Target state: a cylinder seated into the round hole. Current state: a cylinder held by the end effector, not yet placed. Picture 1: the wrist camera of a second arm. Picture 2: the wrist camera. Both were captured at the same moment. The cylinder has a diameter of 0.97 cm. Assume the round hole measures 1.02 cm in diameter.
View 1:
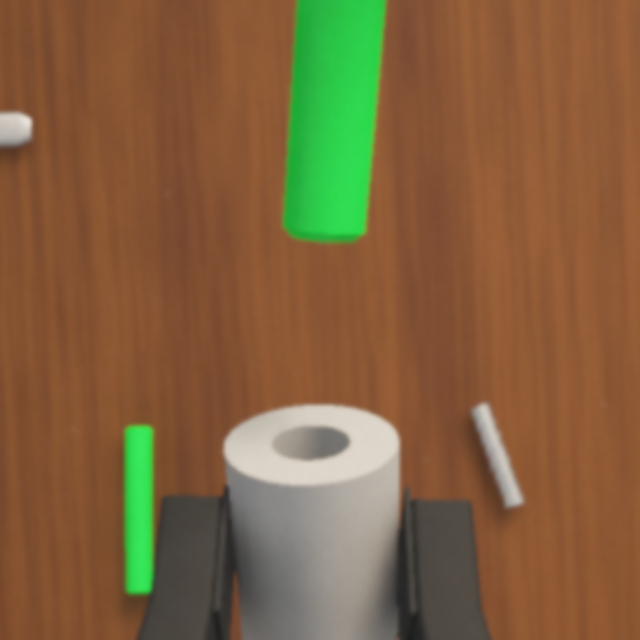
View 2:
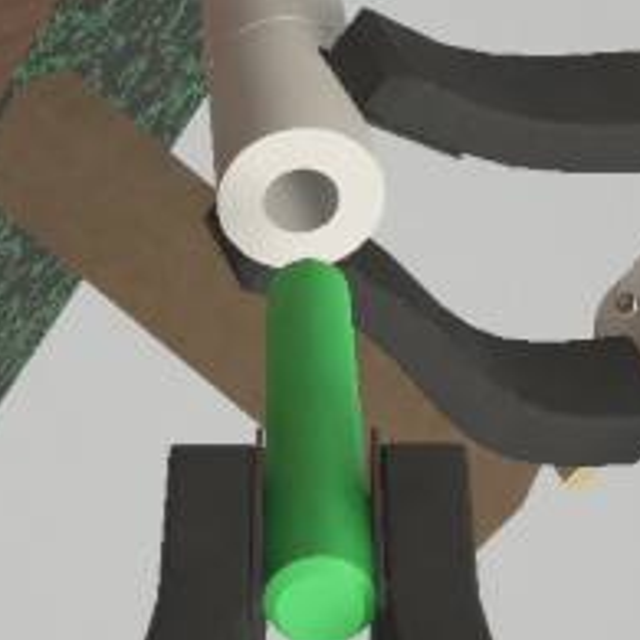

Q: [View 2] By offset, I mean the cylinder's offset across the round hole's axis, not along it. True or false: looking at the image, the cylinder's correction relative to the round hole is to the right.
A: True

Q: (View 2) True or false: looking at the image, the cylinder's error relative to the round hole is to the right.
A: False

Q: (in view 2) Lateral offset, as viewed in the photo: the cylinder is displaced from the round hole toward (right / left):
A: Left

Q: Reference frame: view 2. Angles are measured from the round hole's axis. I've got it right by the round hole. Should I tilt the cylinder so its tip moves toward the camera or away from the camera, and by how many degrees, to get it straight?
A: Tip toward the camera, 12°

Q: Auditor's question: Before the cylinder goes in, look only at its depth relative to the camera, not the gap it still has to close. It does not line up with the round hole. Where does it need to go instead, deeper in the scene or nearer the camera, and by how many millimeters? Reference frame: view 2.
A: Deeper in the scene, 4 mm

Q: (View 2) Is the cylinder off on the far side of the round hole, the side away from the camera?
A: No

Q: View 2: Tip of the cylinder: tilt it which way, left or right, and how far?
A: 3° to the left

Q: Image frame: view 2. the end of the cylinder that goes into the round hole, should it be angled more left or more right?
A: left

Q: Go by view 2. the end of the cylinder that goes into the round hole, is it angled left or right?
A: right
